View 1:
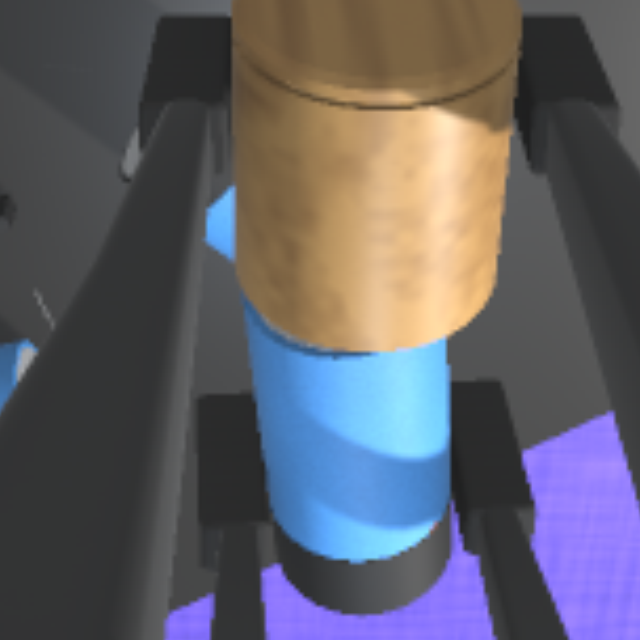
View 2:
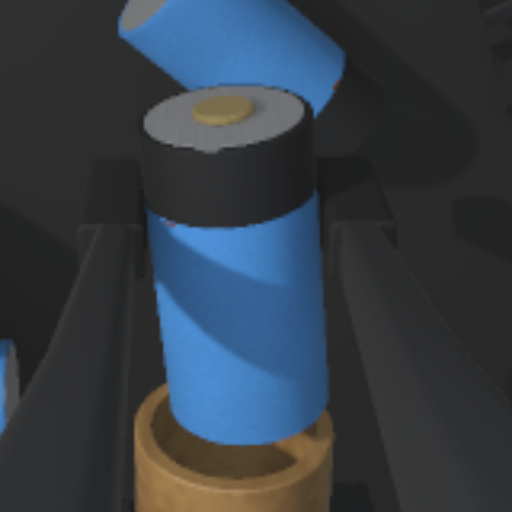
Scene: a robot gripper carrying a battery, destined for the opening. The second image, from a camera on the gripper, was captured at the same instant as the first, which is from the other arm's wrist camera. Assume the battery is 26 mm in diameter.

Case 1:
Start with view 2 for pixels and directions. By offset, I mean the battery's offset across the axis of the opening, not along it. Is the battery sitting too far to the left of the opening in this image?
No
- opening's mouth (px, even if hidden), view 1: [364, 260]
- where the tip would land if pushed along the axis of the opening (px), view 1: [343, 254]
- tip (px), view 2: [249, 396]
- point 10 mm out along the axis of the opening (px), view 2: [234, 373]
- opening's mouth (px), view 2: [233, 423]
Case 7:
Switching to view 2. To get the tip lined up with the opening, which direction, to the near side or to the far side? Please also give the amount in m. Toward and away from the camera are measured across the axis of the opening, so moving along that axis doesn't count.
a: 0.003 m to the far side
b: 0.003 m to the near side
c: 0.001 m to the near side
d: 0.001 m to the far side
c
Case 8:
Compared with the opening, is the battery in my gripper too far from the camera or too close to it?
It's too far from the camera.
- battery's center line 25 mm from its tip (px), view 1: [353, 418]
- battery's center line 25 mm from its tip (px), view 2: [236, 263]
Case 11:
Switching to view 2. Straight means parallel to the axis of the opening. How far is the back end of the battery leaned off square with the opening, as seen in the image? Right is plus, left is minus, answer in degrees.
-5°
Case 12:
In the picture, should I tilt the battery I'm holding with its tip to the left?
Yes
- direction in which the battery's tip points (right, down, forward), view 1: [-0.08, -0.84, -0.53]
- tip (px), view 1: [342, 281]
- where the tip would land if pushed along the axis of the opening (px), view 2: [248, 418]
